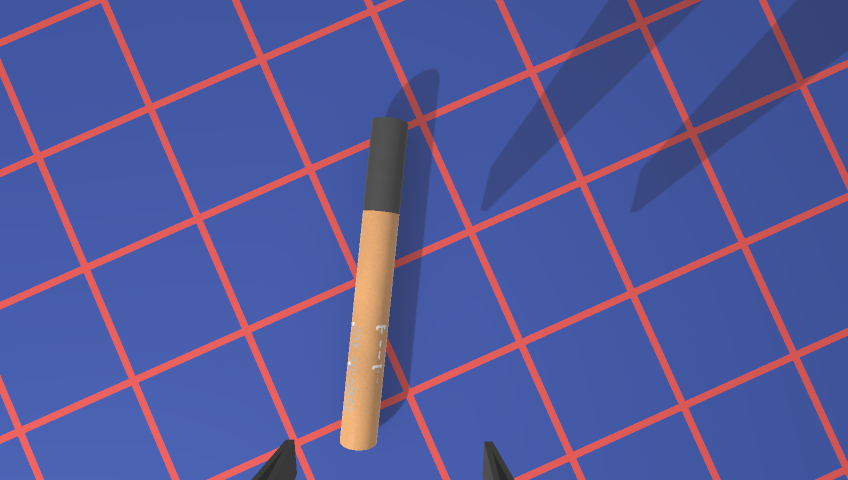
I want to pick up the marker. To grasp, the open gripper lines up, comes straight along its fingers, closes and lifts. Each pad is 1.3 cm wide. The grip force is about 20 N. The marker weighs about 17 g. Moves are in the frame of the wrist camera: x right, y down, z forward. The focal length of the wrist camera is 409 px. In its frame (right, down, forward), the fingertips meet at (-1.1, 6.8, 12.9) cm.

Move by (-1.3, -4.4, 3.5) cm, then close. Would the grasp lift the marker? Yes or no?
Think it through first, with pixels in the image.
Open fingertips: (291, 301) and (439, 303)
Their height above the table: 2.4 cm
Way in: clear.
Between the pads: nothing. They close 0.6 cm short of it.
Answer: No

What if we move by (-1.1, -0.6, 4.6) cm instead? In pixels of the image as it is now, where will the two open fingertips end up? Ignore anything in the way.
(302, 387) and (441, 388)

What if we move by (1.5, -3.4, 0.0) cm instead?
(344, 349) and (532, 350)
